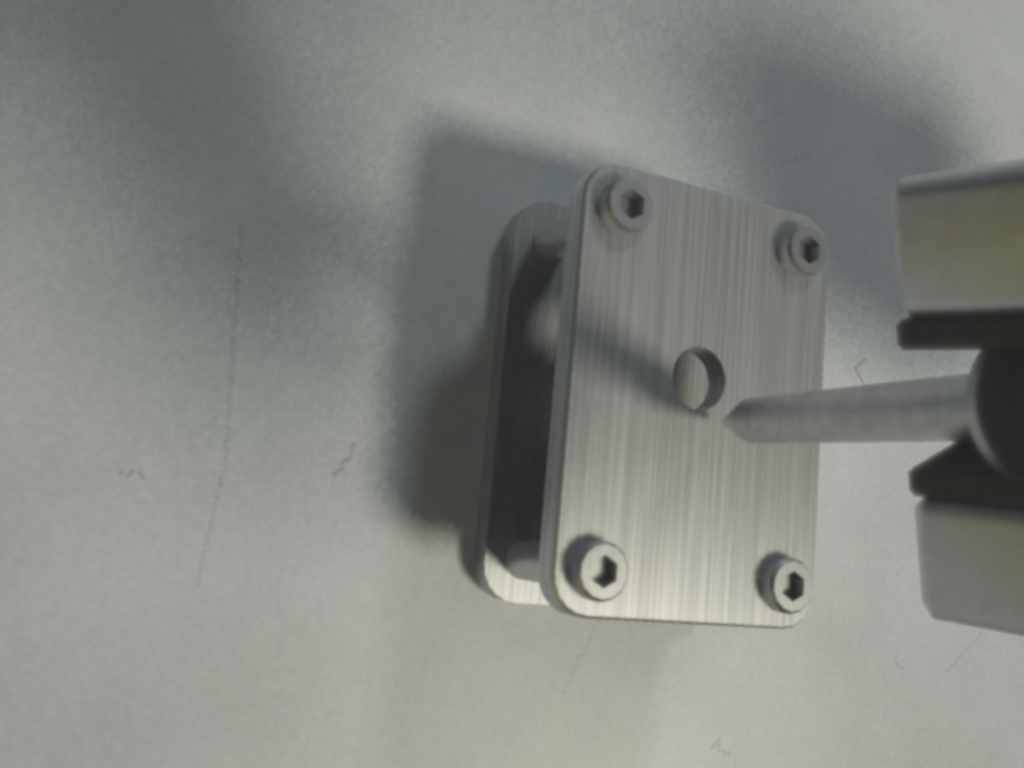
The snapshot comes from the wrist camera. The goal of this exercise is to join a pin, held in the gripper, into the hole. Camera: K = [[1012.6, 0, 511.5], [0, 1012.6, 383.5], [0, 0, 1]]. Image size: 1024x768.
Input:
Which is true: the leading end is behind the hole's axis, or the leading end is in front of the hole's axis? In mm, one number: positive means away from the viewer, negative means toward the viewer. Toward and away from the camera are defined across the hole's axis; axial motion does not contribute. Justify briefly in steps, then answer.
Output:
Leading end at (724, 422), hole at (699, 378)
Gap along the axis ≈ 2.0 mm
Pushed straight in, it lands at (714, 423)
Its miss has a component of 8.6 px away from the viewer
Scale that way ≈ 6.57 px/mm
Offset = 8.6 / 6.57 = 1.3 mm
So: 1.3

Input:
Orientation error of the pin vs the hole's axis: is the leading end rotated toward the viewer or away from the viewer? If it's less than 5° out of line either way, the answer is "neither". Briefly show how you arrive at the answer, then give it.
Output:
If it were straight, the pin would be seen about 38° from end-on
It's seen about 24° from end-on
Its tail end leans 38 - 24 = 14° toward the viewer, so its leading end points away from the viewer
So: Away

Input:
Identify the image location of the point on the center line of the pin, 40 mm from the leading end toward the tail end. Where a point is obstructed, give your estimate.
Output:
(924, 410)

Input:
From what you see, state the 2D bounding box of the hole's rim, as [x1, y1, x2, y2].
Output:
[672, 346, 725, 410]

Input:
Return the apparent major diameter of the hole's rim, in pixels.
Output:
64 px

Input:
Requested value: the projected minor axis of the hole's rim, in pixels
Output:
52 px

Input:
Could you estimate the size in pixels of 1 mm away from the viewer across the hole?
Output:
6.6

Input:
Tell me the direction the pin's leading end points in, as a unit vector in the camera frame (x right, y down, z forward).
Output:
[-0.21, 0.06, 0.97]

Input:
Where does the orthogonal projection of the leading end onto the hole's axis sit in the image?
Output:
(709, 376)

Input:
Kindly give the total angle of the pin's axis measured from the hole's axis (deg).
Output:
14°
